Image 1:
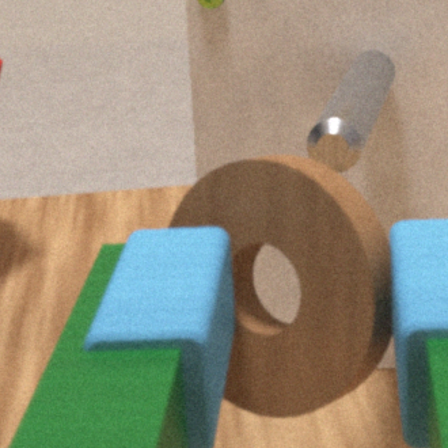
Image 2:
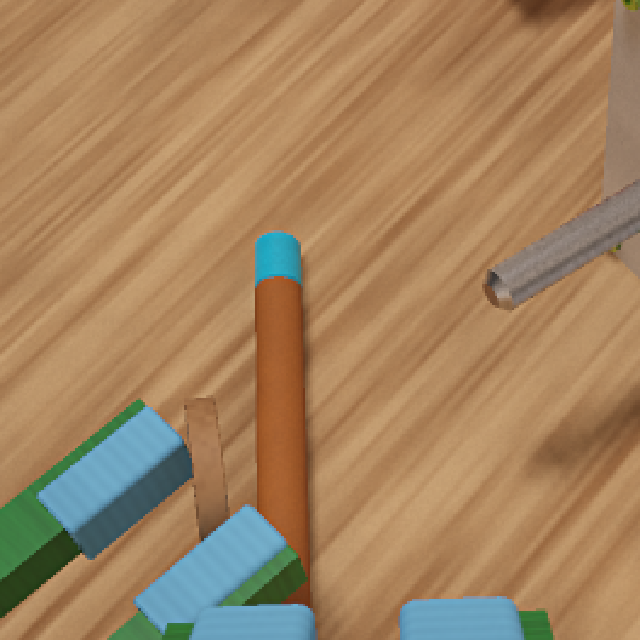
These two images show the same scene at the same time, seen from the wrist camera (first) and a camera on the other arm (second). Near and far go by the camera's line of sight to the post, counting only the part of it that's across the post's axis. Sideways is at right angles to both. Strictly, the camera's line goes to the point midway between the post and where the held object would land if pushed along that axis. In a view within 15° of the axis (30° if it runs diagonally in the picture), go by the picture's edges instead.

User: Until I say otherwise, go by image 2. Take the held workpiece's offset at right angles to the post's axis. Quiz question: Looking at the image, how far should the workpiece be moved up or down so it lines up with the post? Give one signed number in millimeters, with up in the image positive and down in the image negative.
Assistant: +2.3 mm
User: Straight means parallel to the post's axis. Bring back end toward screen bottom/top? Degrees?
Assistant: Toward screen bottom, 25°
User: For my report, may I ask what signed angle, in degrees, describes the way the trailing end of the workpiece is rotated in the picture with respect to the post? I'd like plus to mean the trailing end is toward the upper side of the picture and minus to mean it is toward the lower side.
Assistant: +25°
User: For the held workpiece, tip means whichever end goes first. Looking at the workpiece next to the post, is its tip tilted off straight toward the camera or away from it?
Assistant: Its tip is tilted off toward the camera.
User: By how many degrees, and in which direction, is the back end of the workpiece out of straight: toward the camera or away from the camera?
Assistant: 6°, away from the camera
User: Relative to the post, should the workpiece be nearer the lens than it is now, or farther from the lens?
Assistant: Farther
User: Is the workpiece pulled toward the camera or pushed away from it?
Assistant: pulled
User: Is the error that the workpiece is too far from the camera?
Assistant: No
